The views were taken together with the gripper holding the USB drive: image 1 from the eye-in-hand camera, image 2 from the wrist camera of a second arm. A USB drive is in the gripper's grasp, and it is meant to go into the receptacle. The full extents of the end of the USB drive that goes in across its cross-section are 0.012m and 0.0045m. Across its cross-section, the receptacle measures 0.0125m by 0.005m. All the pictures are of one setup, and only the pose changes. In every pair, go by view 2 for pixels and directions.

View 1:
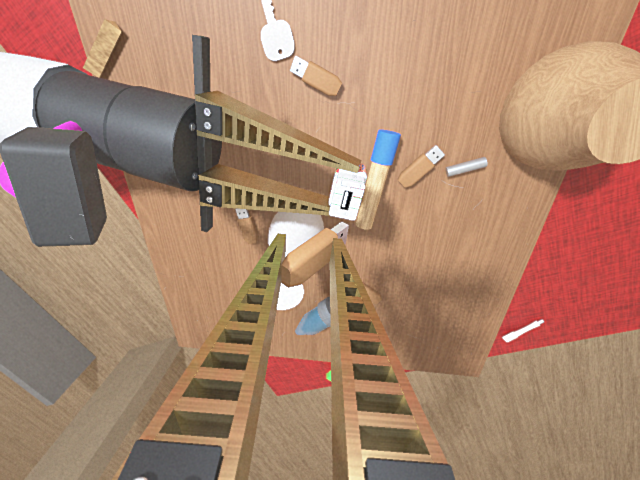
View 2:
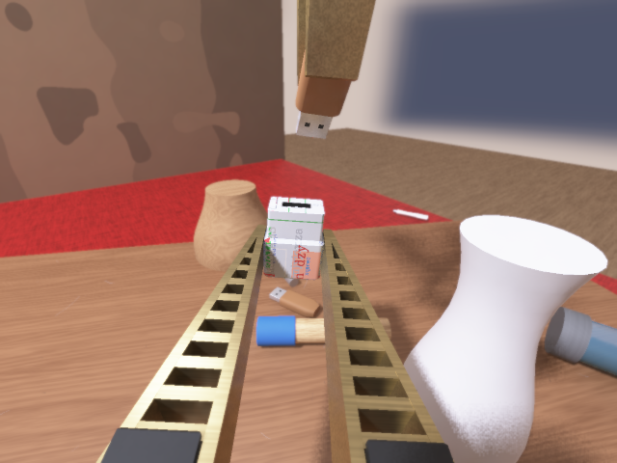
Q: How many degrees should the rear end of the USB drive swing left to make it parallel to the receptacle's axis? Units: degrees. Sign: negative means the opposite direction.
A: 8
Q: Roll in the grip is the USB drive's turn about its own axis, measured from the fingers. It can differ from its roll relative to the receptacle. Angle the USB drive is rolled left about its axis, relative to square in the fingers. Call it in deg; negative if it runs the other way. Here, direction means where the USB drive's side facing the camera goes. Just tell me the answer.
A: -2
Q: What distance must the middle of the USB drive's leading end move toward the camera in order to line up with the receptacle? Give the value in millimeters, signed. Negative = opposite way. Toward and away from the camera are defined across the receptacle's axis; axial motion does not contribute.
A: 0.7
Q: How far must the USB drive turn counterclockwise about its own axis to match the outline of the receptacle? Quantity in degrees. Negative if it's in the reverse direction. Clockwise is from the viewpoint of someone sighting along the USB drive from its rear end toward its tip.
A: -5
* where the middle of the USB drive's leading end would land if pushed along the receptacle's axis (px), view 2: (304, 205)
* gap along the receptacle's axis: 31.0 mm

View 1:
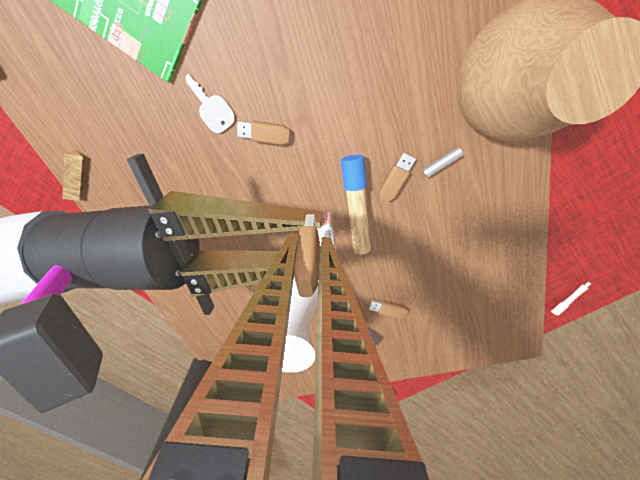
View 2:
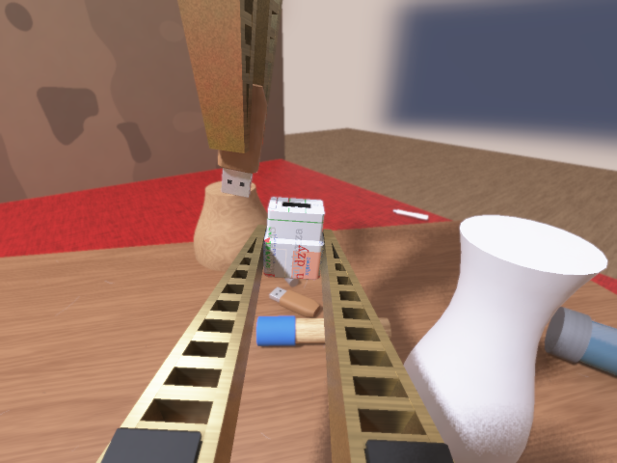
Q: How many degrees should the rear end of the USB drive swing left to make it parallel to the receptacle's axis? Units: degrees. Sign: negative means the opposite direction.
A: 7
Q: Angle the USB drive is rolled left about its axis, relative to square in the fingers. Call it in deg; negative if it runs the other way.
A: -13
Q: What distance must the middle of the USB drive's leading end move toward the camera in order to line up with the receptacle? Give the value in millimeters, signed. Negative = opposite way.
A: 3.3
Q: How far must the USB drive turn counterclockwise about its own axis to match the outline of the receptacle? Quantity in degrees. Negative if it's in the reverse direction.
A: 0
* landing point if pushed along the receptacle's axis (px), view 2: (236, 200)
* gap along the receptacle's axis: 3.5 mm
